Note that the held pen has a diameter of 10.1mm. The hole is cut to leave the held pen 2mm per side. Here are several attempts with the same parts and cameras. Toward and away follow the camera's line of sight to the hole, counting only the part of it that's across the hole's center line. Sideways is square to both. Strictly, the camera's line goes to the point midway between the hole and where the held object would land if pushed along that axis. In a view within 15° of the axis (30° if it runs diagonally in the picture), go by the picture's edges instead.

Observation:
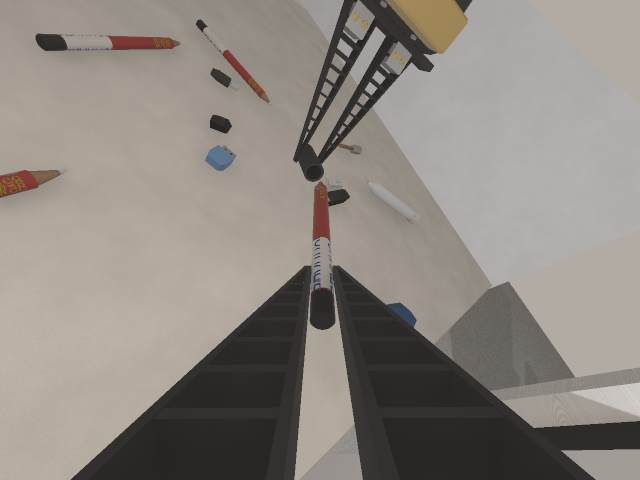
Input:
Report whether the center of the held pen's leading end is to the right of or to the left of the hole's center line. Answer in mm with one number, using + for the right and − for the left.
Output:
+2
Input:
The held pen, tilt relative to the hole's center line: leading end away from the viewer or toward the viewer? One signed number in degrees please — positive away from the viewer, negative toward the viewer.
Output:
+15
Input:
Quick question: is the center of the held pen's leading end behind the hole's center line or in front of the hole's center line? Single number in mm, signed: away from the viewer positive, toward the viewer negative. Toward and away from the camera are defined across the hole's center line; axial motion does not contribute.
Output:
-4
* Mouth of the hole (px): (314, 172)
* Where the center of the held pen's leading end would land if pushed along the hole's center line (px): (314, 168)
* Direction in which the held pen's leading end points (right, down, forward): [0.00, -0.57, 0.82]
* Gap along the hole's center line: 22 mm

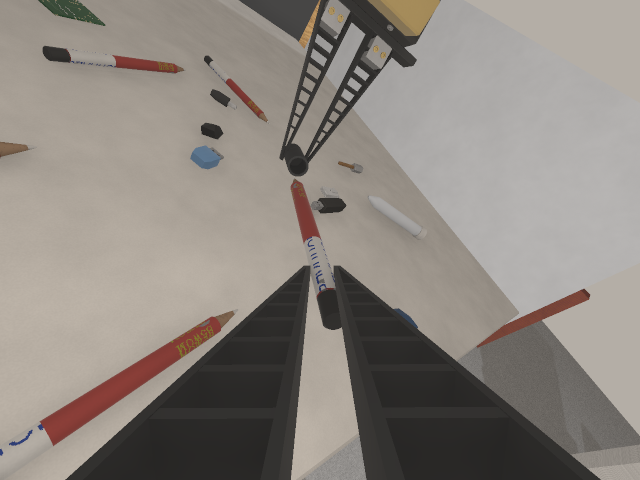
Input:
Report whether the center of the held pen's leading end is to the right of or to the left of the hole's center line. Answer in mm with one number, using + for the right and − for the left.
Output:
-7
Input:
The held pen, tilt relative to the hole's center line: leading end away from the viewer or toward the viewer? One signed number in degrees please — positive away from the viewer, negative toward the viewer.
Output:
-1
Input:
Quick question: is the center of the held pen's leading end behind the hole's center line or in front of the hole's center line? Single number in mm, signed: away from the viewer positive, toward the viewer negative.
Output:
+2
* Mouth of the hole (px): (298, 166)
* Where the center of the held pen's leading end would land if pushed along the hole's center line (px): (291, 170)
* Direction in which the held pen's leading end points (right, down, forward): [-0.19, -0.58, 0.79]
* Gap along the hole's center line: 19 mm

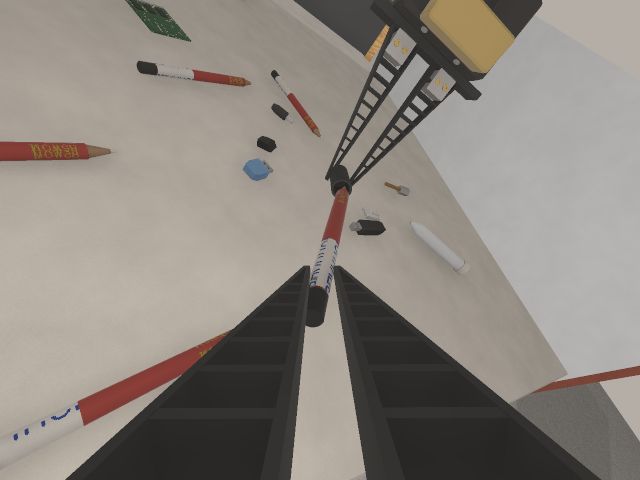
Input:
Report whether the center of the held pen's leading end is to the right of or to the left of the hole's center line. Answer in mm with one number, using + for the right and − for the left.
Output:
+3
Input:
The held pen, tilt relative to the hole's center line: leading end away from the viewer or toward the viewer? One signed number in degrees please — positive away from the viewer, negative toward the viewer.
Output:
+3
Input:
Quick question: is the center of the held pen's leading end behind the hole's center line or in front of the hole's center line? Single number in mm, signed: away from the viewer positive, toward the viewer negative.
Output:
-6
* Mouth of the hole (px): (341, 189)
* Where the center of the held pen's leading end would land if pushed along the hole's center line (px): (343, 182)
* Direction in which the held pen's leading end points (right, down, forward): [0.17, -0.53, 0.83]
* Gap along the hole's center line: 10 mm

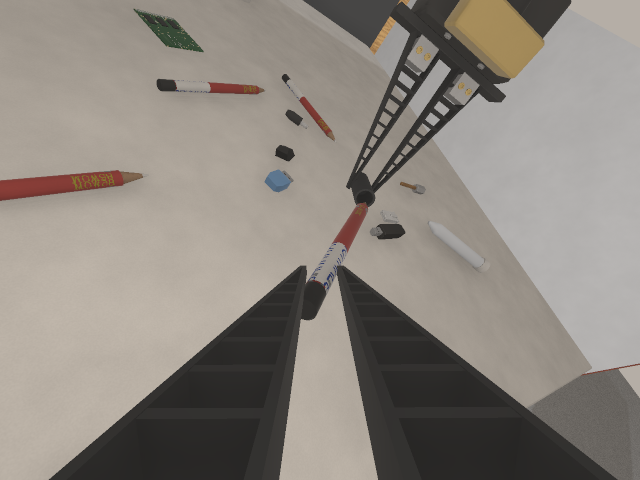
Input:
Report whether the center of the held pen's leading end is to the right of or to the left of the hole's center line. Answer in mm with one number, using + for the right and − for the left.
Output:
-1
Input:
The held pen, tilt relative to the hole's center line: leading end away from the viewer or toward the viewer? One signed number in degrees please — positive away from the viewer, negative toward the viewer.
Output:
+15
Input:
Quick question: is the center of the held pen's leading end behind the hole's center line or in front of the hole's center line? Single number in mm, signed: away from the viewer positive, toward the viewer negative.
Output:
-2
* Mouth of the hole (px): (364, 198)
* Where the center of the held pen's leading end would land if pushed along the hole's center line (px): (363, 197)
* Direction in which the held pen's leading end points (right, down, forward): [0.31, -0.41, 0.86]
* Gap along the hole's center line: 11 mm

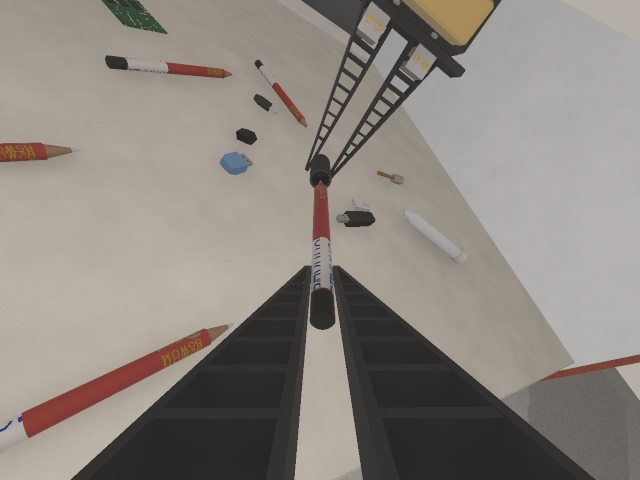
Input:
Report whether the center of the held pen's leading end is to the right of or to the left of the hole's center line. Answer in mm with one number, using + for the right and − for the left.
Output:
0
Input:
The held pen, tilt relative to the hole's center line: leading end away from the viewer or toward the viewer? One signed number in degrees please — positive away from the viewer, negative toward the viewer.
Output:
0
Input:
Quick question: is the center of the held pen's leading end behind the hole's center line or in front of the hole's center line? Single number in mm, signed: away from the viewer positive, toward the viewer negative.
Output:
0
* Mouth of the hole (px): (320, 179)
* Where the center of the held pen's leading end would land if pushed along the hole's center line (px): (320, 179)
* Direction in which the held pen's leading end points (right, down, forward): [0.00, -0.57, 0.82]
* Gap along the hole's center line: 3 mm

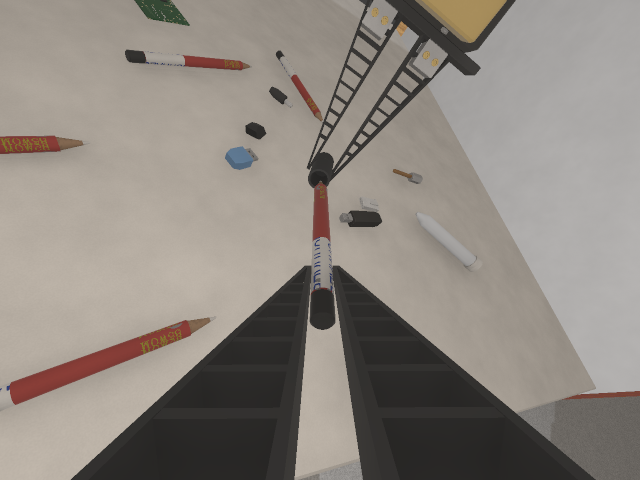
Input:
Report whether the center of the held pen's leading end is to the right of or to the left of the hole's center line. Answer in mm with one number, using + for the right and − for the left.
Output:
+2
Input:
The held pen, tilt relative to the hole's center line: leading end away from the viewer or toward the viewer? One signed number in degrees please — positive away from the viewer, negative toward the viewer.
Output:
+4
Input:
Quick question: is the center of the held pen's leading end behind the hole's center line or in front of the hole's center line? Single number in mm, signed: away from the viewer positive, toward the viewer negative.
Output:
+1
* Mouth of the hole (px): (318, 179)
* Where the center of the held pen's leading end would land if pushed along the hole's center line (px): (320, 181)
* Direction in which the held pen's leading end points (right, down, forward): [0.00, -0.57, 0.82]
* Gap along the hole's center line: 0 mm
